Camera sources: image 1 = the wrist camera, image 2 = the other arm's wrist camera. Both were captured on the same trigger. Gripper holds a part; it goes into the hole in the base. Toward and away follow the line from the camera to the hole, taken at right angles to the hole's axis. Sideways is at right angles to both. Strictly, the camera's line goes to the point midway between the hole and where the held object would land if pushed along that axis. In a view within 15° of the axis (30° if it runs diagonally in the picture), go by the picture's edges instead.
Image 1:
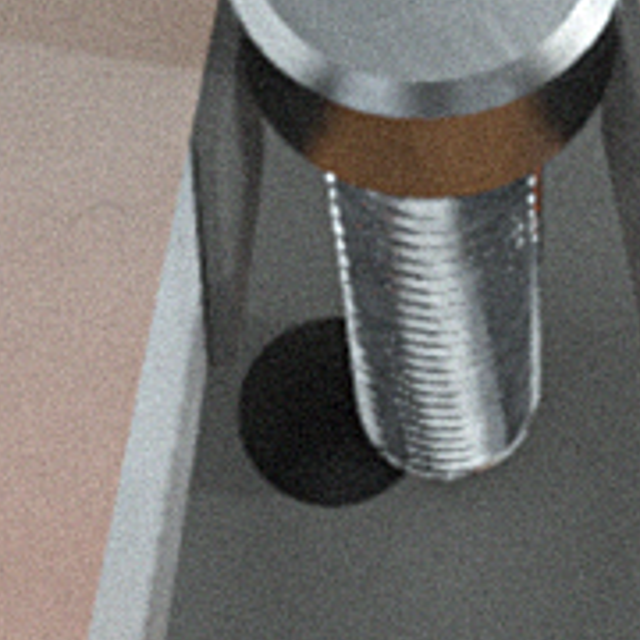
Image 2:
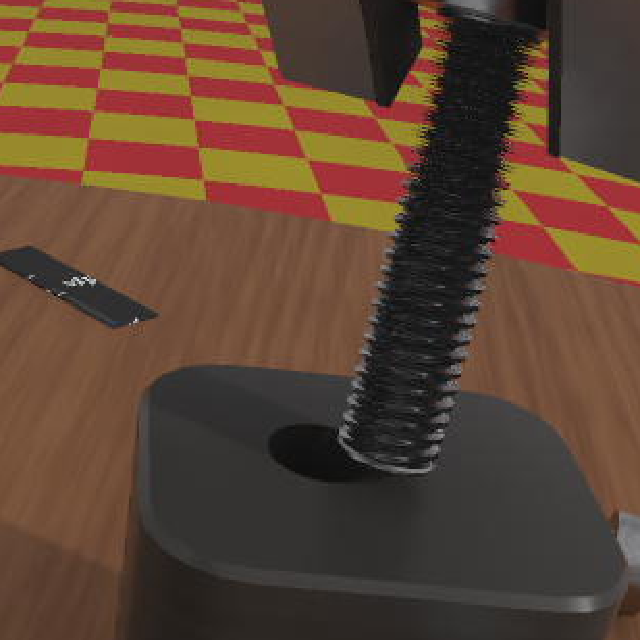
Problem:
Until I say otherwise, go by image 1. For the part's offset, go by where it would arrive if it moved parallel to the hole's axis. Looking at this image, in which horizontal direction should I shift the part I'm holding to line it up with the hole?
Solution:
To the left.
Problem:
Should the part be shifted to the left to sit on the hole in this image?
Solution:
Yes
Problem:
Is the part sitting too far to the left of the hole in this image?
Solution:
No
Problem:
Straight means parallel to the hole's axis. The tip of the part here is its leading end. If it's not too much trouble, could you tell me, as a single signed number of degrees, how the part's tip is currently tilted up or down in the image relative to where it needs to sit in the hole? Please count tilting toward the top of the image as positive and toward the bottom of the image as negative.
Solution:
-12°
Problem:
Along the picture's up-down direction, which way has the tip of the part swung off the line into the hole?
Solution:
Downward
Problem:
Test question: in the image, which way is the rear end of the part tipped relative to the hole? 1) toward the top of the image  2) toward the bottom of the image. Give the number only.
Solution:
1
